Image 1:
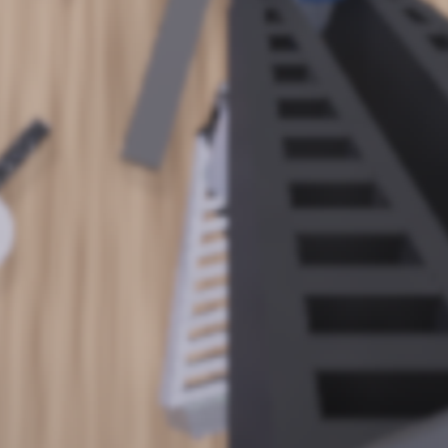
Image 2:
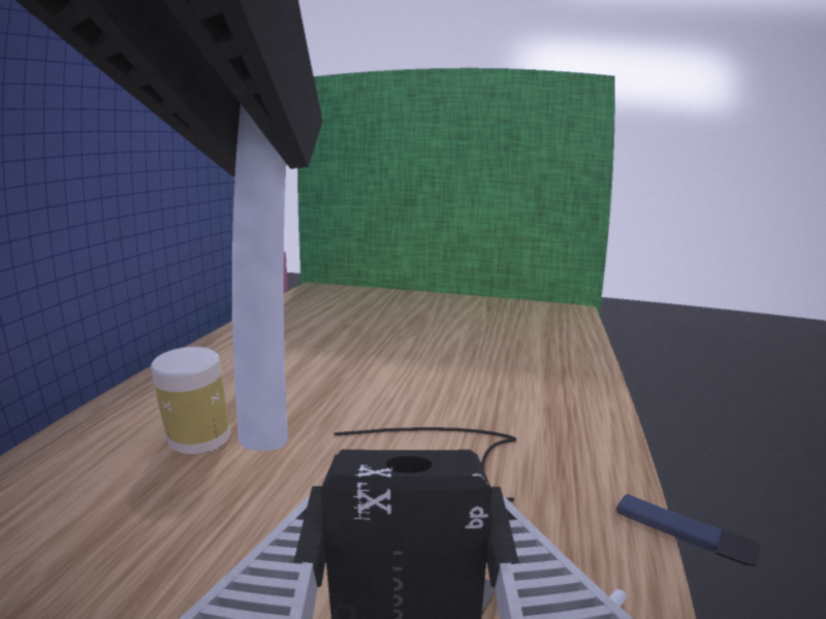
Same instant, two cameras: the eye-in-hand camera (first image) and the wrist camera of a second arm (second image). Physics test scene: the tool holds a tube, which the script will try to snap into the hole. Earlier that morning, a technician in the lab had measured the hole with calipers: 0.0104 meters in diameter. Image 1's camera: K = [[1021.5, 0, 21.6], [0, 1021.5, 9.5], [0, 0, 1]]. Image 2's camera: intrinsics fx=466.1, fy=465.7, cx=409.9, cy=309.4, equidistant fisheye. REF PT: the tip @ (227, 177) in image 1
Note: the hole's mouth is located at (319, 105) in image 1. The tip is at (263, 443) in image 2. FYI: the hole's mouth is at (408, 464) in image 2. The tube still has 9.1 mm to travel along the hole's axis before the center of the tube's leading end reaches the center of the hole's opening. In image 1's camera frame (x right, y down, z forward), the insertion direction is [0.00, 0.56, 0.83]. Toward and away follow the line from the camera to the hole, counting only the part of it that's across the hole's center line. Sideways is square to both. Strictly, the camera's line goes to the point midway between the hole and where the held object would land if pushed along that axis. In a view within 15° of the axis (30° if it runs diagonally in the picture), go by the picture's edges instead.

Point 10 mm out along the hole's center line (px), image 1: (331, 81)
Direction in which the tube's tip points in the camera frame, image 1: [0.00, 0.56, 0.83]
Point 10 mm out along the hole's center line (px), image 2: (408, 421)
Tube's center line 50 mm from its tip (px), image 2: (260, 177)
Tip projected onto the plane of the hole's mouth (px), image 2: (267, 486)
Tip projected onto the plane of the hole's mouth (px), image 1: (219, 197)

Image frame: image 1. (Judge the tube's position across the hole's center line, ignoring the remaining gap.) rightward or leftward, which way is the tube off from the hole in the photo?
leftward

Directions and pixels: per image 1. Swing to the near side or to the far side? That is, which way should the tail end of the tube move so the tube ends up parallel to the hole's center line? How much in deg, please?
0°

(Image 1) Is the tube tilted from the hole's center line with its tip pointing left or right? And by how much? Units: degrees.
0°

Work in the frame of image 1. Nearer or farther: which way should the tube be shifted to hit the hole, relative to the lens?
Farther

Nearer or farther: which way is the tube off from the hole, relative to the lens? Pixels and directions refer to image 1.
Nearer

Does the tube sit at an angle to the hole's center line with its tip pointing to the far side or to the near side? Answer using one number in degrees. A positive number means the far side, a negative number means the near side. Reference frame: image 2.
0
